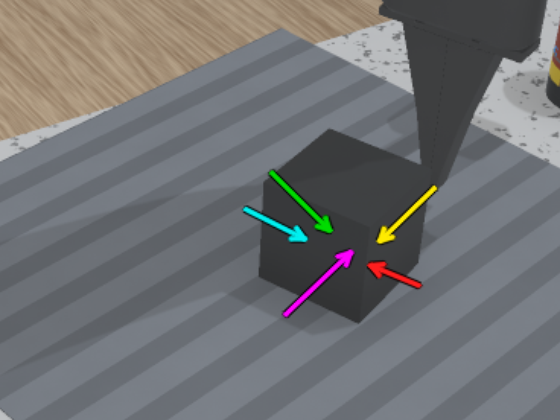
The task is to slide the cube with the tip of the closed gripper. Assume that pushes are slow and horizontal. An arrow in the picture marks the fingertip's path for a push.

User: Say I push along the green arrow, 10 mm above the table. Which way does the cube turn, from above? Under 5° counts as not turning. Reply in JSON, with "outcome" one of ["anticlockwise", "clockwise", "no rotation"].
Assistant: {"outcome": "clockwise"}
